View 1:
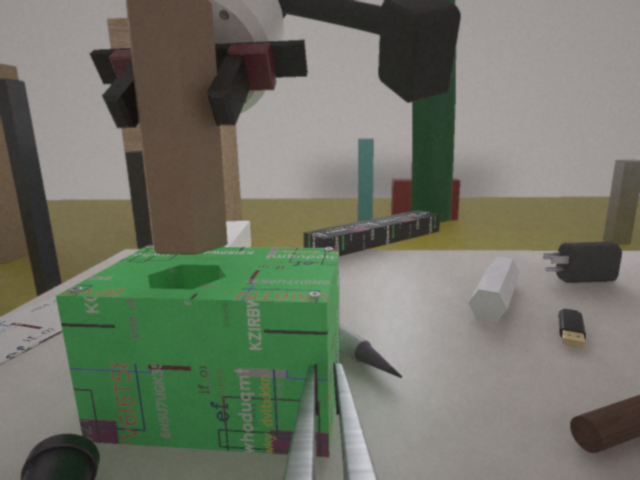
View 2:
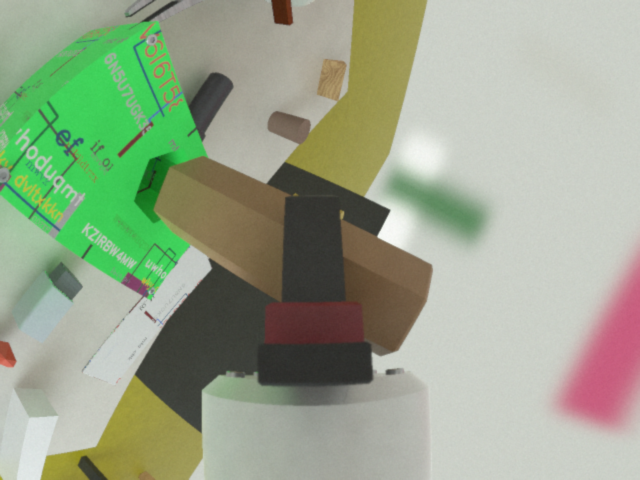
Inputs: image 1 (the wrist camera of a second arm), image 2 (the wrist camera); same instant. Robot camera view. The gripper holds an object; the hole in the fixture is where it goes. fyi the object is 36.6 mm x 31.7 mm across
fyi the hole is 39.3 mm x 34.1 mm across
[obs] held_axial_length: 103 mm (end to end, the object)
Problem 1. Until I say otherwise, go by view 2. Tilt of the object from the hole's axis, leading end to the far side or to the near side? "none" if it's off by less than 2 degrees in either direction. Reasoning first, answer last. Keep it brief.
If it were straight, the object would be seen about 49° from end-on
It's seen about 48° from end-on
Its rear end leans 49 - 48 = 1° to the near side, so its leading end points to the far side
Final answer: none
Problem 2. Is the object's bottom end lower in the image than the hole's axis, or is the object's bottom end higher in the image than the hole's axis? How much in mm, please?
Higher, 1.4 mm
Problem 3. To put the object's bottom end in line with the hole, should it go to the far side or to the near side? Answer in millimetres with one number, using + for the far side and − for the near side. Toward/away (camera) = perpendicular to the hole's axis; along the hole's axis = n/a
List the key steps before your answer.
View 2: leading end at (184, 193), hole at (167, 186)
View 1: leading end at (190, 245), hole at (186, 275)
Let g be the gap along the axis, d the offset away from view 2's camera, and s the offset downward in view 2
s ≈ -1.4 mm
In view 2 it looks 8.6 mm out along the axis: 0.71 g + 0.71 d = 8.6
In view 1 it looks 2.9 mm across the axis (right is positive): -0.99 d + 0.11 s = 2.9
Solving: g = 15.2 mm, d = -3.1 mm
Final answer: 3.1
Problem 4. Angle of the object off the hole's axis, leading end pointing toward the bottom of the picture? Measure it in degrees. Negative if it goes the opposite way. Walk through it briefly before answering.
Leading end at (184, 193)
50 mm back along its center line: (276, 244)
If it were straight, that would be at (276, 245)
The difference has a component of 0.4 px toward the top of the picture
At about 2.75 px/mm, that's 0.4 / 2.75 = 0.1 mm
Its rear end leans asin(0.1 / 50) = 0° that way
Final answer: 0
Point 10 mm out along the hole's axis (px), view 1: (184, 255)
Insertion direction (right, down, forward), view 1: [0.02, 0.97, 0.26]
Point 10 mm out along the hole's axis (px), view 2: (179, 193)
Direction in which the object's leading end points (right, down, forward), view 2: [-0.87, -0.44, 0.23]
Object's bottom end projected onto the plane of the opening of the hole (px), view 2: (164, 181)
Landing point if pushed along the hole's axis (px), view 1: (193, 276)
